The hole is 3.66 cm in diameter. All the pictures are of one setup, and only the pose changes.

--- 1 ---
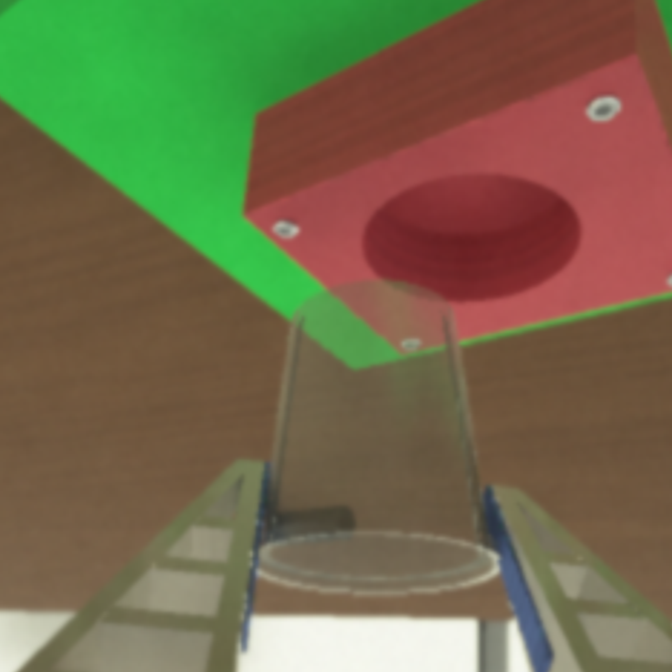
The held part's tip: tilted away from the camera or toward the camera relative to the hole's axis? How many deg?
away, 1.2°
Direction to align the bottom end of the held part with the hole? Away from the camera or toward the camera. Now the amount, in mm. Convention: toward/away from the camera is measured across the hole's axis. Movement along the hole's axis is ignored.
away, 9.8 mm
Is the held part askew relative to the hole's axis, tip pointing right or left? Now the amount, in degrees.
left, 3.7°
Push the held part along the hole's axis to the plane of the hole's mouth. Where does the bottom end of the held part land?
[380, 210]
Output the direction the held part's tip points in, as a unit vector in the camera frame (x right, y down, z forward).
[0.04, -0.95, 0.32]
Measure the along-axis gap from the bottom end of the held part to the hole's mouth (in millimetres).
21.5 mm

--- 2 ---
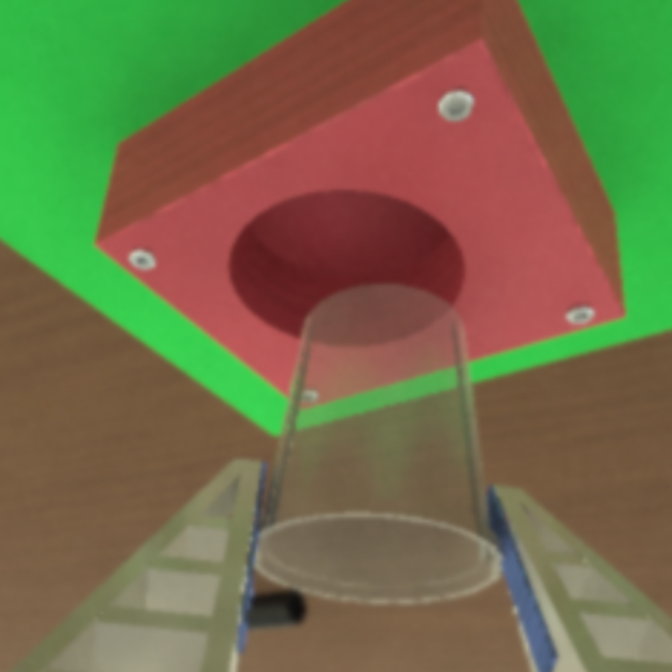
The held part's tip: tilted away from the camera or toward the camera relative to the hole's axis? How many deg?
away, 0.7°
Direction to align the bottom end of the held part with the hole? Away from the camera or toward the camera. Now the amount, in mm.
toward, 6.0 mm
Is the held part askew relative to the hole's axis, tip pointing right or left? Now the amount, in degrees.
left, 0.1°
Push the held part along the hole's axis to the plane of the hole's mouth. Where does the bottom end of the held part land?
[384, 304]
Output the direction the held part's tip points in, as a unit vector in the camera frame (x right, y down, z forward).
[0.09, -0.91, 0.41]
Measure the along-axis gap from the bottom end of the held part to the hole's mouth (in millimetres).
6.3 mm

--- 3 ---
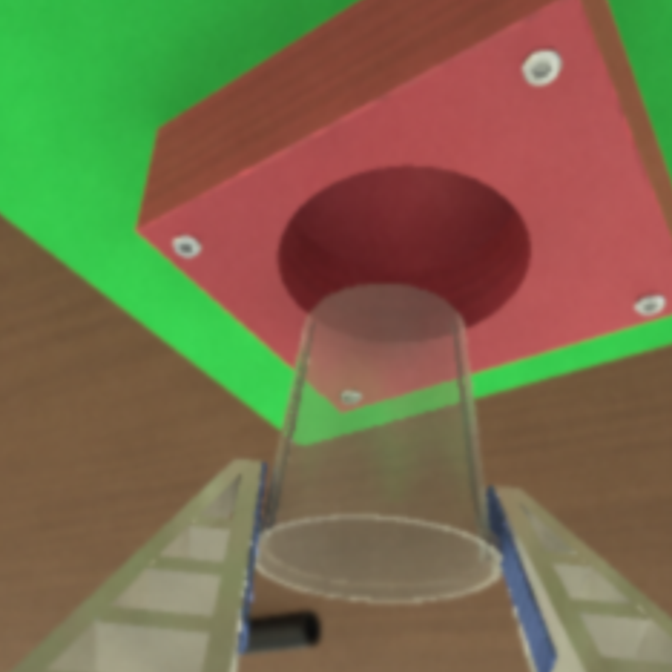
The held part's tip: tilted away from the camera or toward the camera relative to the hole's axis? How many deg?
toward, 1.8°
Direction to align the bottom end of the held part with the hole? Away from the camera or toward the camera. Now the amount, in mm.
toward, 11.7 mm
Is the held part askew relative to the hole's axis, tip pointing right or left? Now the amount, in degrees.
right, 0.4°
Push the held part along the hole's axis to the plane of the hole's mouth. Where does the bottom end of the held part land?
[383, 317]
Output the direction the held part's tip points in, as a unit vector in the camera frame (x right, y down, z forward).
[0.09, -0.91, 0.40]
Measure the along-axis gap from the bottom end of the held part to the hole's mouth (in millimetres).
3.7 mm

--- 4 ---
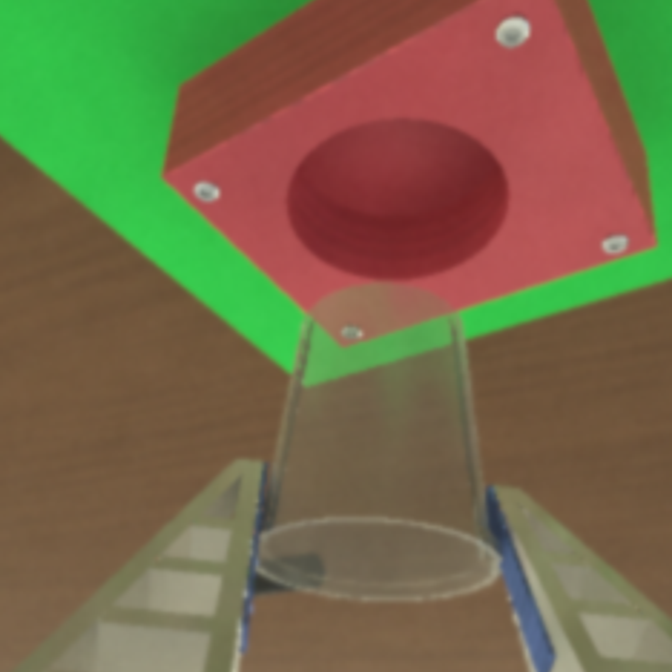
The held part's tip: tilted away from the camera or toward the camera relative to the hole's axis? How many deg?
toward, 0.2°
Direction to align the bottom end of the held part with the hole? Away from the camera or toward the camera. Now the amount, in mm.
toward, 2.4 mm
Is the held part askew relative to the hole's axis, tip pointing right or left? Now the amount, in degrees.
left, 0.4°
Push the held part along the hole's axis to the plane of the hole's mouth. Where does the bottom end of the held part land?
[387, 219]
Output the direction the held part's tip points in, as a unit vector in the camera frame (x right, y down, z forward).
[0.09, -0.92, 0.39]
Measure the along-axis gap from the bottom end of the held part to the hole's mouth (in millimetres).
23.3 mm

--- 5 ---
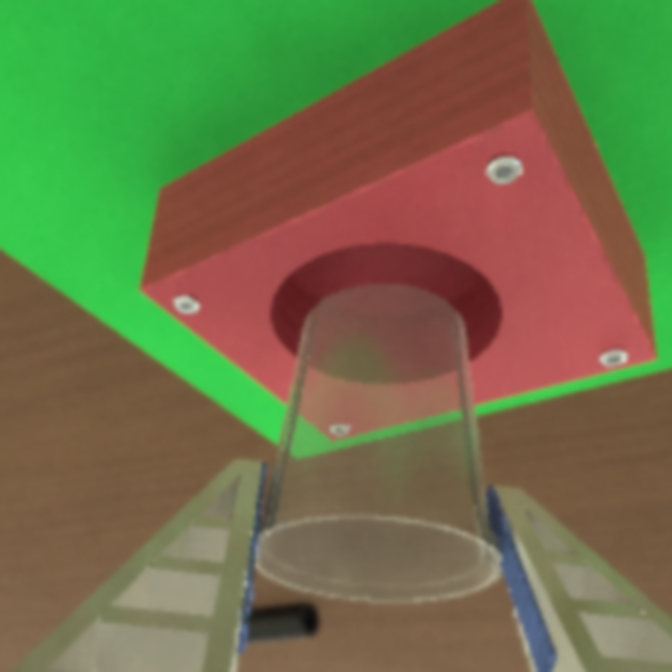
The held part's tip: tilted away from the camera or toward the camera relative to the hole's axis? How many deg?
0.0°
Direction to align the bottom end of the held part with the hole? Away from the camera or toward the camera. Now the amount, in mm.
0.0 mm
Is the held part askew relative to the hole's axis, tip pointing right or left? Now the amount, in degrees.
0.0°
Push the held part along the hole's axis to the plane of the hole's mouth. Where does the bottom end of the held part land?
[383, 322]
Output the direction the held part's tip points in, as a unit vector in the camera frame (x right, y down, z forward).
[0.09, -0.91, 0.40]
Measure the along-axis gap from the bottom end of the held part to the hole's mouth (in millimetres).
2.5 mm

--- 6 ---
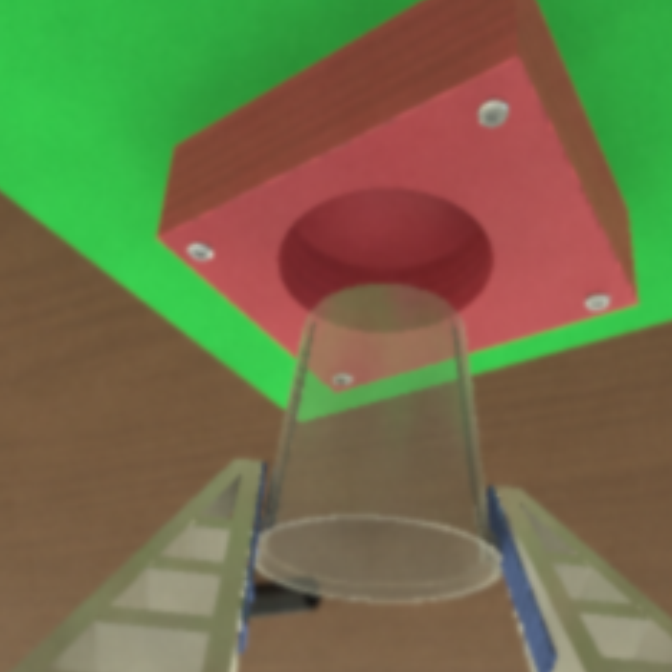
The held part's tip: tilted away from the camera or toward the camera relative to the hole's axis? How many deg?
0.0°
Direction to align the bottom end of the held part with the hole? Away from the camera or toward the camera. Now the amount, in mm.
away, 4.0 mm
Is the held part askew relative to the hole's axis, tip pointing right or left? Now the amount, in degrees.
0.0°
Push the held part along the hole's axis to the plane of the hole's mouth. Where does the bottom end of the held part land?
[386, 253]
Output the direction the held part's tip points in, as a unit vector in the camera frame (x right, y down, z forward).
[0.09, -0.91, 0.40]
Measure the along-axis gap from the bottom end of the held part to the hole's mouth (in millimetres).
16.7 mm
